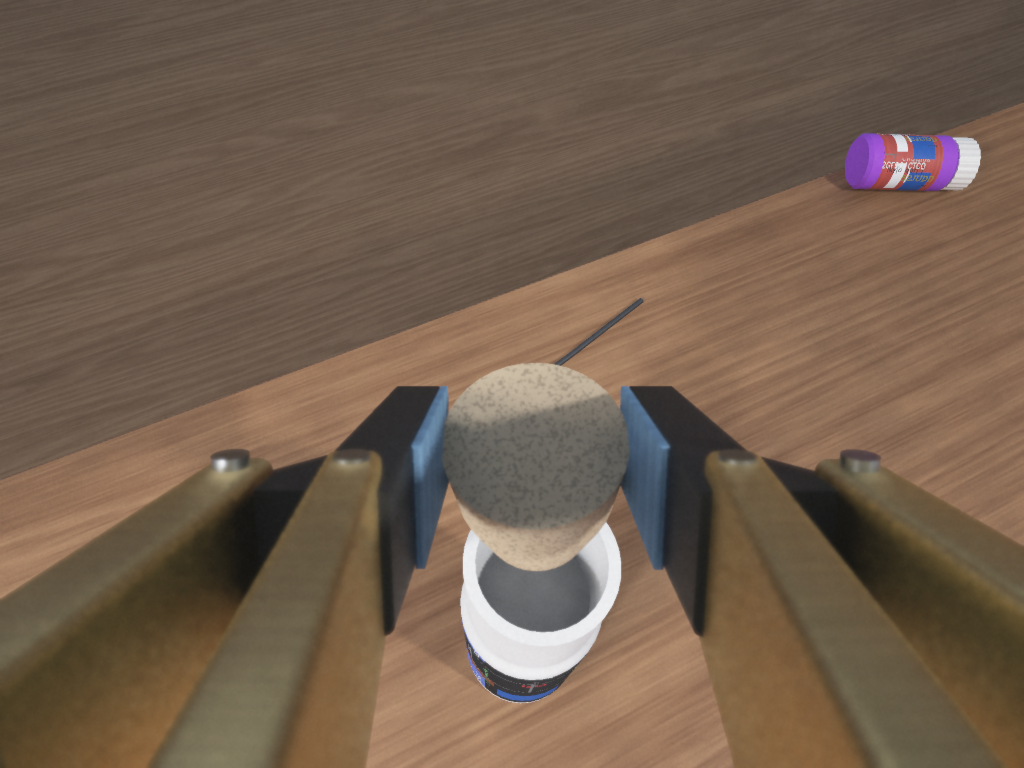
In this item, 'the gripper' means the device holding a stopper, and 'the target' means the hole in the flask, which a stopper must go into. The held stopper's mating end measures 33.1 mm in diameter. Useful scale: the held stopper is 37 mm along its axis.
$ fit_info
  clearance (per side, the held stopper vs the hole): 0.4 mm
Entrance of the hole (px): x=542, y=562
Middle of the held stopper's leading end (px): x=536, y=517
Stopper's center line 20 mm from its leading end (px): x=535, y=480
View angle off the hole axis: 15.6 degrees
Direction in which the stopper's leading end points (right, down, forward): [0.04, 0.55, 0.83]
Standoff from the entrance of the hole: 20.2 mm
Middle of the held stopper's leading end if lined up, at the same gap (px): x=548, y=538
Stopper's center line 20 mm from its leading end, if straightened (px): x=542, y=486
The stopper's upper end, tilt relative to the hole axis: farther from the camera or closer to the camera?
Farther
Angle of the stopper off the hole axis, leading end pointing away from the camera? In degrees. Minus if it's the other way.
-2.9
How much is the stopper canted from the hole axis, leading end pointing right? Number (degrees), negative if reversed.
+4.7
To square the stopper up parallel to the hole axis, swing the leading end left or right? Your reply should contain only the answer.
Left
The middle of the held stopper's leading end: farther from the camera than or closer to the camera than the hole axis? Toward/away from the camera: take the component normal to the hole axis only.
Farther
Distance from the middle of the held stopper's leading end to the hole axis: 5.6 mm
